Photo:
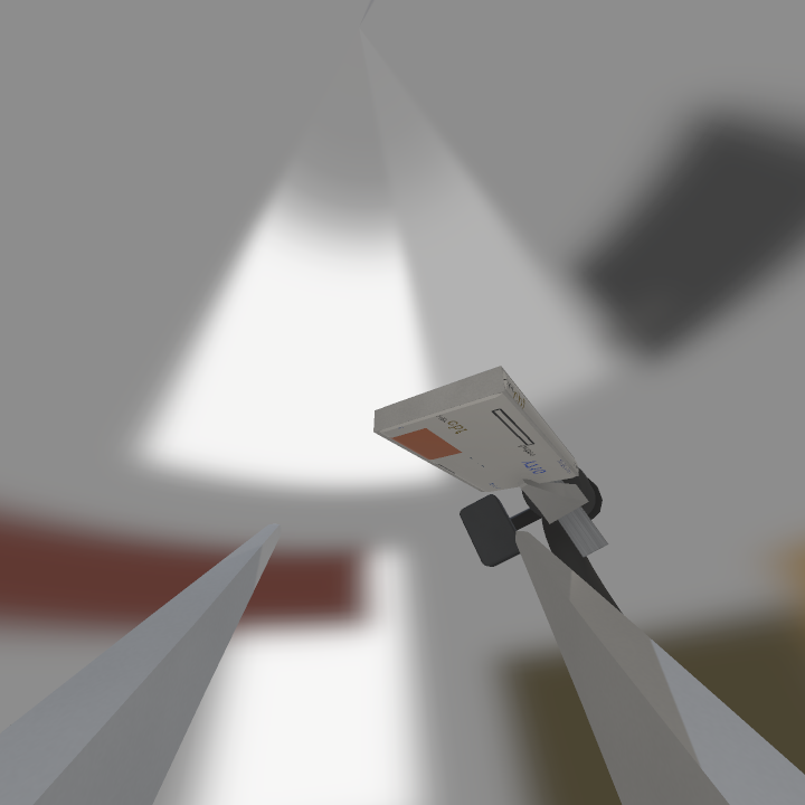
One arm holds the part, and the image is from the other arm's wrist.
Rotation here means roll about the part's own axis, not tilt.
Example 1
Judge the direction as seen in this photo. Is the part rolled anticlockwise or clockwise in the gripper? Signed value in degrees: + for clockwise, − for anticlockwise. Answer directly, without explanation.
+22.3

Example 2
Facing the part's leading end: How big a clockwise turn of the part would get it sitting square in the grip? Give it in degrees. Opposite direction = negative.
-22.3

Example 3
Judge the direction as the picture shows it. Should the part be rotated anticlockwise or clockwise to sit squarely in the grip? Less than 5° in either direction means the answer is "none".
anticlockwise

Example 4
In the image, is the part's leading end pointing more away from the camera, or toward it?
toward
